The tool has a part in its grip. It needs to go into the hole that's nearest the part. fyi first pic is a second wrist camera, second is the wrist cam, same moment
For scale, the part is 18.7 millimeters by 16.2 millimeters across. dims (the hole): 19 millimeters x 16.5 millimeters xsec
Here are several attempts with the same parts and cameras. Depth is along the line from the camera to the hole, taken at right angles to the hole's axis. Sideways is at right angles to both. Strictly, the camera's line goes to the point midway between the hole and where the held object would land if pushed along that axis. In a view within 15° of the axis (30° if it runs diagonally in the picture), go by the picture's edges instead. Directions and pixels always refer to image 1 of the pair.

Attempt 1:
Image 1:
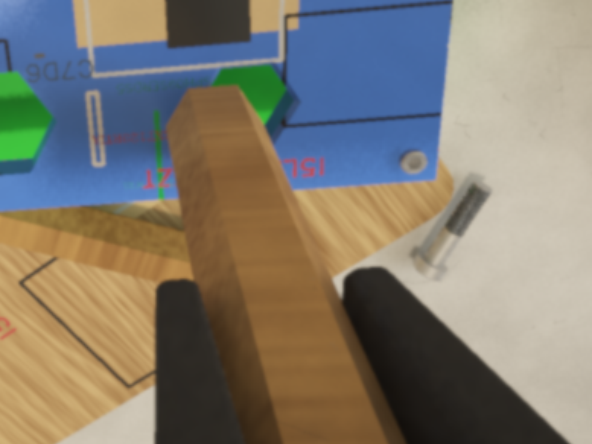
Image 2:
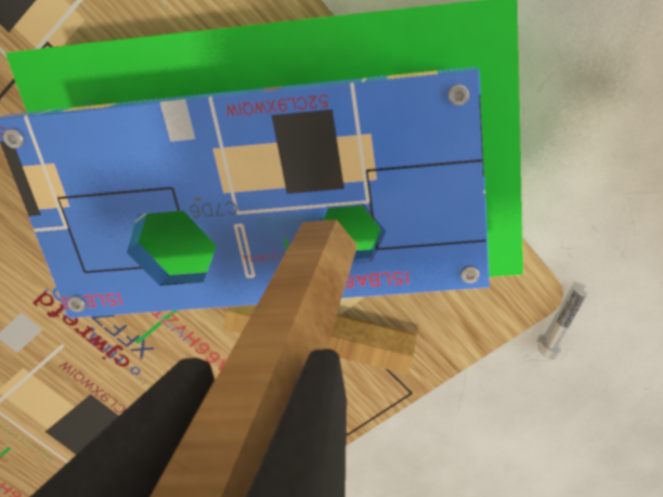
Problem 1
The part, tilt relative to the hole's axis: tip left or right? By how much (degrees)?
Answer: right, 2.3°
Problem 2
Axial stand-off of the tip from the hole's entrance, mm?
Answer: 1.7 mm

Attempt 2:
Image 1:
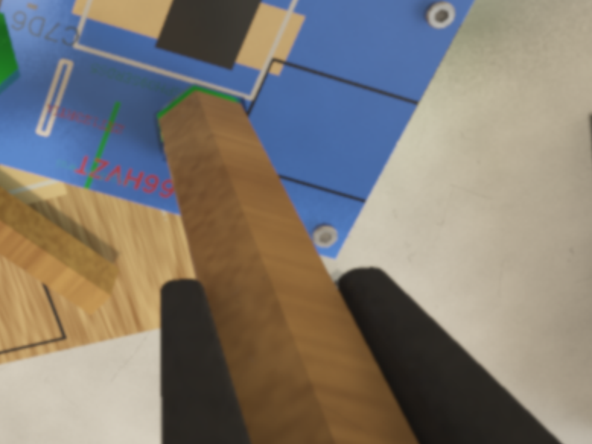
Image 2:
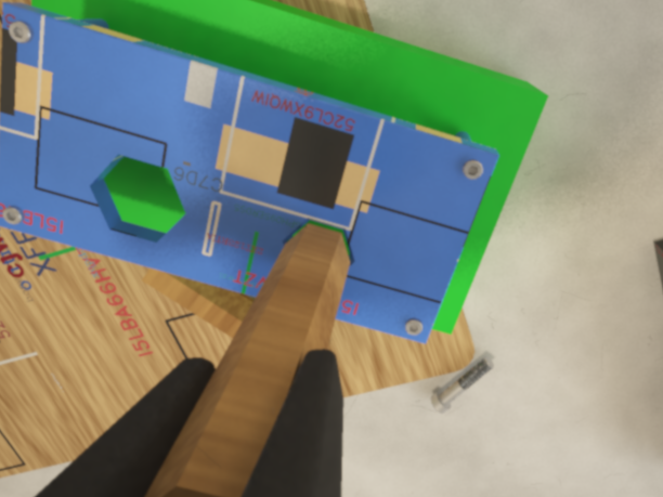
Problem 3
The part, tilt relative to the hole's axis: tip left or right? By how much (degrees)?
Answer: 0.0°
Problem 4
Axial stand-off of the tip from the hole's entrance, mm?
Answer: 1.1 mm
